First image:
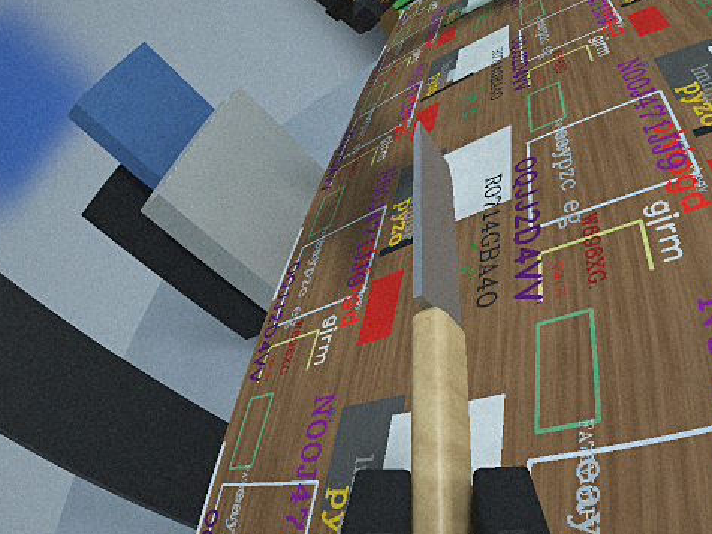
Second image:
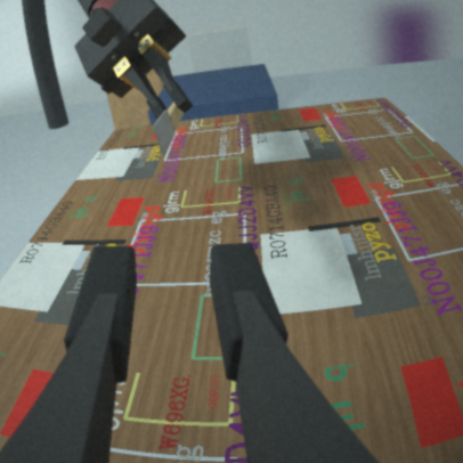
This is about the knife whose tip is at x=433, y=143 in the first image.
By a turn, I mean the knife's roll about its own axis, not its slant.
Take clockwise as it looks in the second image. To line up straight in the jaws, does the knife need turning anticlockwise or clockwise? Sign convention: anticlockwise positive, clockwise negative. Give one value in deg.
26

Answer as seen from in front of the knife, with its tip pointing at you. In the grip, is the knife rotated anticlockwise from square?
No

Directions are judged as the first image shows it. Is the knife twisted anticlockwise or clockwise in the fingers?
Anticlockwise

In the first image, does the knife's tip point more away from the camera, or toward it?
Away

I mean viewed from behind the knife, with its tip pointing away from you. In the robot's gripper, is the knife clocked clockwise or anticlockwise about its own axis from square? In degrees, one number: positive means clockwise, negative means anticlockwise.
-26
